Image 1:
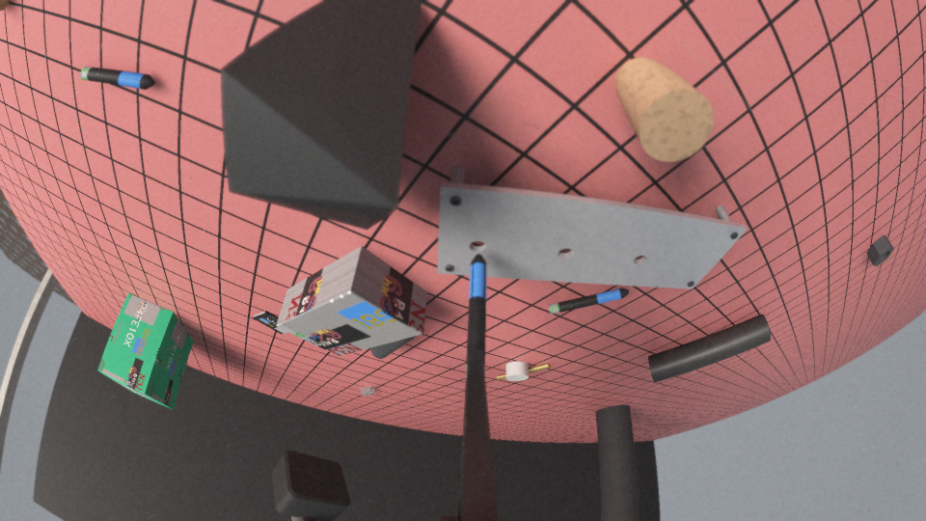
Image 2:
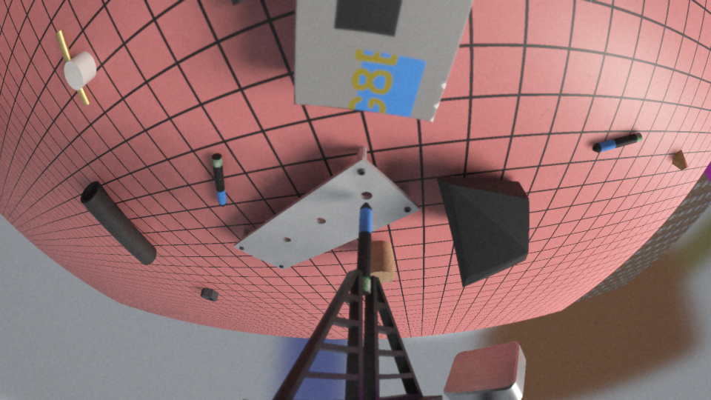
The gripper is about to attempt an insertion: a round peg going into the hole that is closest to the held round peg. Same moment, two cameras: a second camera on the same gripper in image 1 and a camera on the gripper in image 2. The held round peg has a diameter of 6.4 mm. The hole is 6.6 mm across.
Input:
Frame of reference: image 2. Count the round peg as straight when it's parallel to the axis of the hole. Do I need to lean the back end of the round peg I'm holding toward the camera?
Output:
No.
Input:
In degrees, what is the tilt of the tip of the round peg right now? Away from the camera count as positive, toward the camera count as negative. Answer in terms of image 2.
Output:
+3°
